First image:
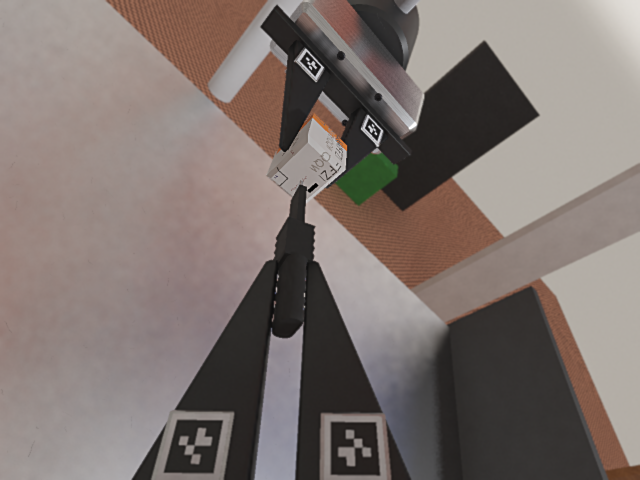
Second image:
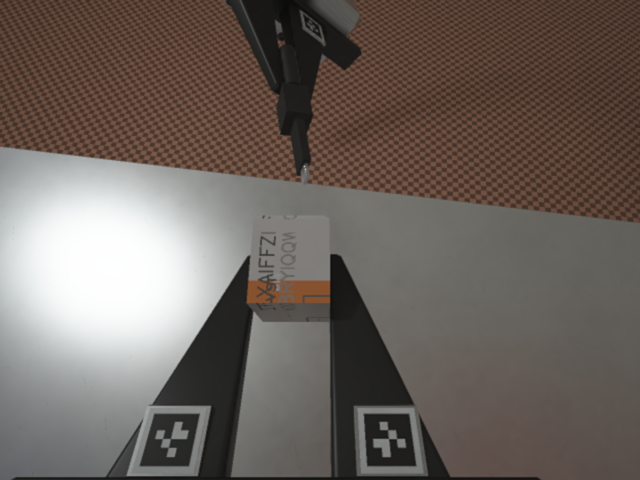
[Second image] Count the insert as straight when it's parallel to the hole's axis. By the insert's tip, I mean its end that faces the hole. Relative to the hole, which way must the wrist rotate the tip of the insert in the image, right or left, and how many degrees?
Left, 9 degrees

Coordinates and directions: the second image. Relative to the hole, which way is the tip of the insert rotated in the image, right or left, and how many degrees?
Right, 9 degrees

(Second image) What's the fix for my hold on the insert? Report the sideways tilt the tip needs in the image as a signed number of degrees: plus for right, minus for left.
-9°

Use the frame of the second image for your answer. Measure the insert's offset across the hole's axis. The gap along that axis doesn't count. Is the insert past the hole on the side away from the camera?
No

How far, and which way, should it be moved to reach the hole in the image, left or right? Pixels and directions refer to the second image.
11.1 mm left

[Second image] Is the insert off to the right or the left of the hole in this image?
The right

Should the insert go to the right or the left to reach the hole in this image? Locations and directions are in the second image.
The left

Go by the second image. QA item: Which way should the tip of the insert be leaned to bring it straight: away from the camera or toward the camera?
The tip should be leaned 6° away from the camera.

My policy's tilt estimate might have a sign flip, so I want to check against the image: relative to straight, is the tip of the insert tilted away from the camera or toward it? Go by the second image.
The tip is tilted toward the camera.
